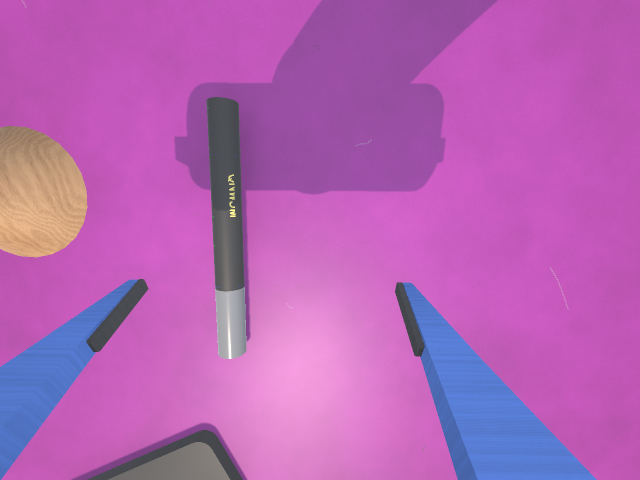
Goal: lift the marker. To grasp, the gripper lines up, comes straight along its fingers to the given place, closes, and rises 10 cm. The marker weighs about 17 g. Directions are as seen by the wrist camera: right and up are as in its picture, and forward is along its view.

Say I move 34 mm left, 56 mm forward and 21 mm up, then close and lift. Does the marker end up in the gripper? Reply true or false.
true
